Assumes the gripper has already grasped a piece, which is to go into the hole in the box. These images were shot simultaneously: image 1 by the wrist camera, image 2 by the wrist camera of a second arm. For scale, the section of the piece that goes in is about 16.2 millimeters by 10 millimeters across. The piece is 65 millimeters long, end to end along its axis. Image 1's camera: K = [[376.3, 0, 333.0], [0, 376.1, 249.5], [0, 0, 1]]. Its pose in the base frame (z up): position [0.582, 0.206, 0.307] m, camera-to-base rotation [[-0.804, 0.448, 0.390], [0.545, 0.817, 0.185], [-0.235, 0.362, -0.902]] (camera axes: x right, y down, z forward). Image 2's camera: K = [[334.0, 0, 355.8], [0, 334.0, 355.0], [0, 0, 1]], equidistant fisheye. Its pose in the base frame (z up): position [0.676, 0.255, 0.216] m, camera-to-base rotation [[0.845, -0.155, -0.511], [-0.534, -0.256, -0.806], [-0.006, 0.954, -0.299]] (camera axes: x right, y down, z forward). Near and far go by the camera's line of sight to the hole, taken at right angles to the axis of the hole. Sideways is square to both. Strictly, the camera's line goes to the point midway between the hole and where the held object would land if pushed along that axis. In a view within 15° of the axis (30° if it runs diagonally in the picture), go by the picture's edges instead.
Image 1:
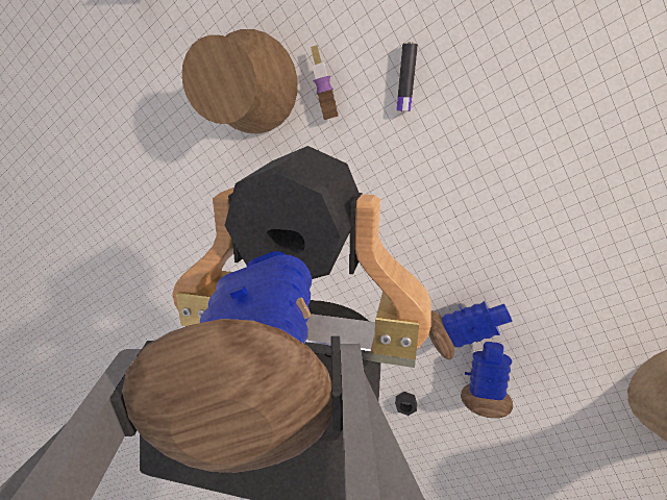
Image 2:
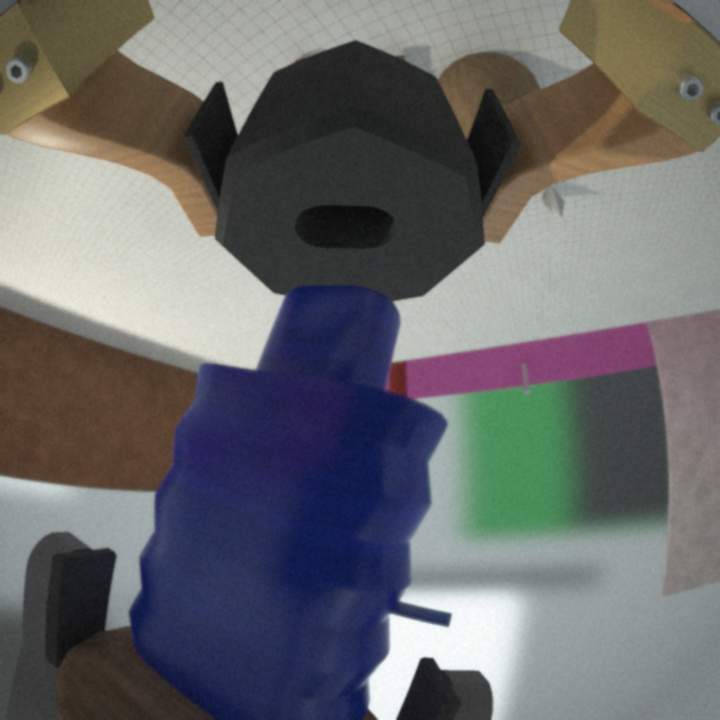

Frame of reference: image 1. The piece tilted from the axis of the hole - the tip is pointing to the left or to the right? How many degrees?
11 degrees left
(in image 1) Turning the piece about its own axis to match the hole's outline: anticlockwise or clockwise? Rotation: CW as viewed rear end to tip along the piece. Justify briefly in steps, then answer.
Across its tip, its midline runs from (249, 273) to (289, 258)
Matched to the hole, that would run from (247, 266) to (291, 265)
So it's rolled about 21° anticlockwise
Answer: clockwise
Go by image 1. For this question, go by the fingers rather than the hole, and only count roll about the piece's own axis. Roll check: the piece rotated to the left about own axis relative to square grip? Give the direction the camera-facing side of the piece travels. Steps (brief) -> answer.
Across its tip, its midline runs from (249, 273) to (289, 258)
Square in the fingers, that would run from (247, 266) to (291, 265)
So it's rolled about 21° to the left
Answer: yes
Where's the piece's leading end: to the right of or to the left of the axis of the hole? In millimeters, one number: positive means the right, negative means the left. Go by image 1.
1.3
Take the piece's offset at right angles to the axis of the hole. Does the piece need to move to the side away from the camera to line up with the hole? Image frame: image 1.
No
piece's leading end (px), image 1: (269, 266)
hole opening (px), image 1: (284, 241)
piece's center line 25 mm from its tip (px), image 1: (257, 309)
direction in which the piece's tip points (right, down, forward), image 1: [-0.01, -0.45, 0.89]
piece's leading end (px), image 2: (341, 307)
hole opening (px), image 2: (345, 228)
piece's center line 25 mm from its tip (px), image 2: (281, 501)
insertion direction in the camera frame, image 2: [0.01, -0.93, 0.38]
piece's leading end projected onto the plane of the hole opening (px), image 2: (344, 220)
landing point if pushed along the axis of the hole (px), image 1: (285, 246)
